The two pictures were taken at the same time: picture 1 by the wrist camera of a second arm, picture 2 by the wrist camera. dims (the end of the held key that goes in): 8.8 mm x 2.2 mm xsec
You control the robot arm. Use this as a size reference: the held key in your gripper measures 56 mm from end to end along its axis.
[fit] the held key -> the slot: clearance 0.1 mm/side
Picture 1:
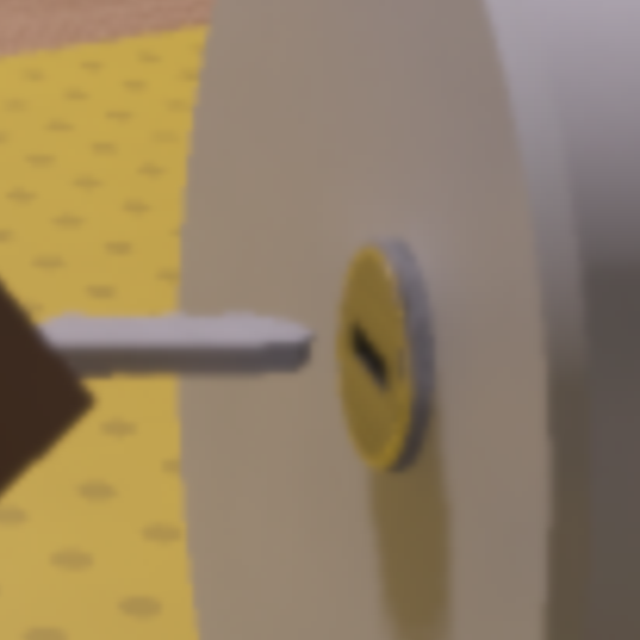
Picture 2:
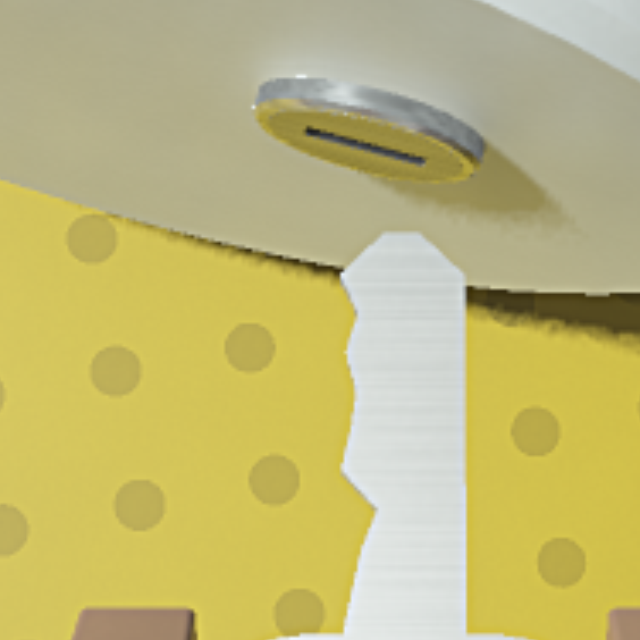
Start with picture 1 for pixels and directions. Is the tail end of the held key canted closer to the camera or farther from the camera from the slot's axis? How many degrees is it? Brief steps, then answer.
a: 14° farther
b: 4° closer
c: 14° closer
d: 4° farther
If it were straight, the held key would be seen about 73° from end-on
It's seen about 59° from end-on
Its tail end leans 73 - 59 = 14° closer to the camera, so its tip points farther from the camera
Answer: c
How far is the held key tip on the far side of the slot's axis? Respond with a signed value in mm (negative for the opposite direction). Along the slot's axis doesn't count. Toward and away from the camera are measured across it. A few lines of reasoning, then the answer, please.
Picture 1: tip at (302, 342), slot at (370, 356)
Picture 2: tip at (401, 238), slot at (365, 146)
Let g be the gap along the axis, d the offset away from picture 1's camera, and s the offset downward in picture 1
s ≈ -1.3 mm
In picture 1 it looks 4.8 mm out along the axis: 0.95 g + 0.31 d = 4.8
In picture 2 it looks 4.1 mm across the axis (right is positive): -0.94 d + 0.35 s = 4.1
Solving: g = 6.6 mm, d = -4.8 mm
Answer: -4.8
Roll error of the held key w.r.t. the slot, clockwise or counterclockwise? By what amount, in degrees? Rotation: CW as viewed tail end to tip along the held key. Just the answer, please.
Counterclockwise, 8°
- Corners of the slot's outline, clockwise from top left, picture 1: (353, 317), (390, 365), (386, 397), (350, 348)
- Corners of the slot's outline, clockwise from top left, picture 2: (306, 125), (427, 158), (422, 165), (304, 133)
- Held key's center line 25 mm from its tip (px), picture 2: (401, 586)
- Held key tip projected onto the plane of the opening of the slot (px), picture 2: (423, 150)
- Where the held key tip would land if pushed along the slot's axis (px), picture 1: (390, 338)
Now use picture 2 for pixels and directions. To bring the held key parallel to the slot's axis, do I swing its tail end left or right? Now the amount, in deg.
Left, 13°
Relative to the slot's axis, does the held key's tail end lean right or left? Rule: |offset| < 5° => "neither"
Right
